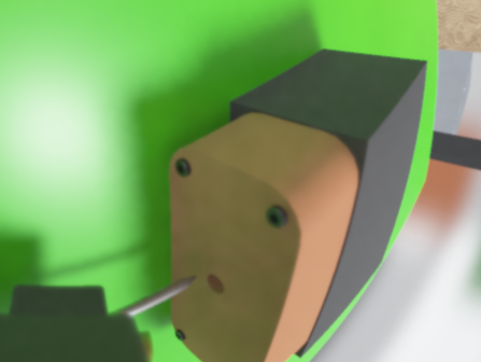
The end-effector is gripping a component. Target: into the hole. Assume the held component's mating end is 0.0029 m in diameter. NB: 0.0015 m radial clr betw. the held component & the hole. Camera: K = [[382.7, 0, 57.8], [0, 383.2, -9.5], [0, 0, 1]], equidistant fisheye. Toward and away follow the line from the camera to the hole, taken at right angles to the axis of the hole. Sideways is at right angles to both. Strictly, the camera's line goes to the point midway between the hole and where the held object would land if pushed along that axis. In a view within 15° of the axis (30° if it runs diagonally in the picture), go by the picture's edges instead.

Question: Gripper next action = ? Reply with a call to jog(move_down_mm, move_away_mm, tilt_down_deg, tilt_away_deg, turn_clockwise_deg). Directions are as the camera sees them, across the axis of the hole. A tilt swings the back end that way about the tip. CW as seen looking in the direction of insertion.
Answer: jog(4.3, -2.9, 2, 10, 0)
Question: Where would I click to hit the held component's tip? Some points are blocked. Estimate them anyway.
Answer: (196, 276)
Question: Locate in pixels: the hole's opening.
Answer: (215, 284)
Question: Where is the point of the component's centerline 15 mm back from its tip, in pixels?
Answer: (145, 303)
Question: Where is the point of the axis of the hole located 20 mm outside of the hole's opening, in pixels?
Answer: (140, 329)
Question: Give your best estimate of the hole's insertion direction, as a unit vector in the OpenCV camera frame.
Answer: [0.91, -0.17, 0.39]
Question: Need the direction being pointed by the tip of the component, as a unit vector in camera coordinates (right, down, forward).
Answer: [0.89, 0.01, 0.45]
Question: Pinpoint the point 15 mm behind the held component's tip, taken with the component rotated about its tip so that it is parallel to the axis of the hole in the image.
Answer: (142, 307)
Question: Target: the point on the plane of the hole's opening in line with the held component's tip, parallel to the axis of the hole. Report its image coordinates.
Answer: (200, 273)
